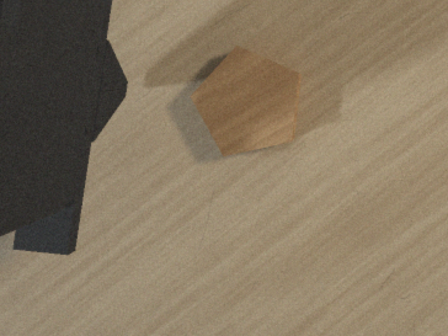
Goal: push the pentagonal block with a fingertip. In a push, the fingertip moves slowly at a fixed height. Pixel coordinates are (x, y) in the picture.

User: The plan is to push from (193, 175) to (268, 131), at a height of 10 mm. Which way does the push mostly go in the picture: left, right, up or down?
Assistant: right

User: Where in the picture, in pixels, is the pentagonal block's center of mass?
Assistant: (251, 101)

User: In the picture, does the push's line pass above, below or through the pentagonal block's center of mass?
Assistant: Below it

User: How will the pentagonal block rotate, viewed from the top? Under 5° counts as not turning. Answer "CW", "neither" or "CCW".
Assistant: CCW
